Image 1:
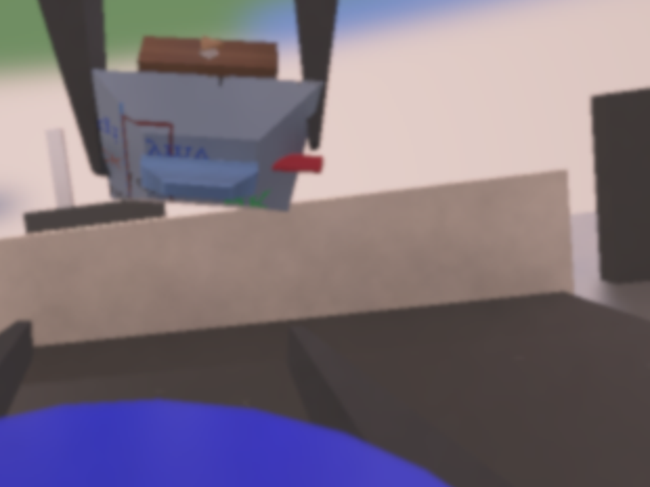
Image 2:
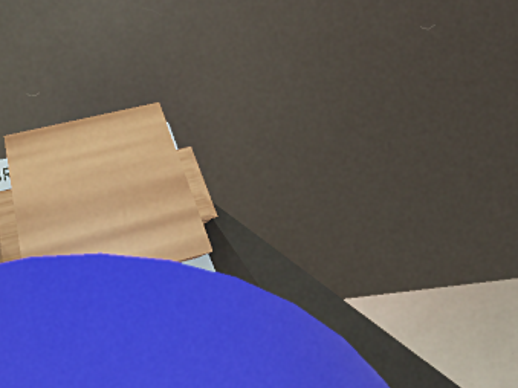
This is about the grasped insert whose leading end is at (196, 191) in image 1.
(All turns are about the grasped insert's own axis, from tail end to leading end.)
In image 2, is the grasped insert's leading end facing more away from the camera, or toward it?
away

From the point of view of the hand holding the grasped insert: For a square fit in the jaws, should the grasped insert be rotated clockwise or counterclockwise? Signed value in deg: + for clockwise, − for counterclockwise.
15

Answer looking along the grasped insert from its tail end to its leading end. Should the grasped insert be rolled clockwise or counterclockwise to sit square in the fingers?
clockwise

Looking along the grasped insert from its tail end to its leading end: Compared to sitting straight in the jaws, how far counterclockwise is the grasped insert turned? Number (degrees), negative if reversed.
15
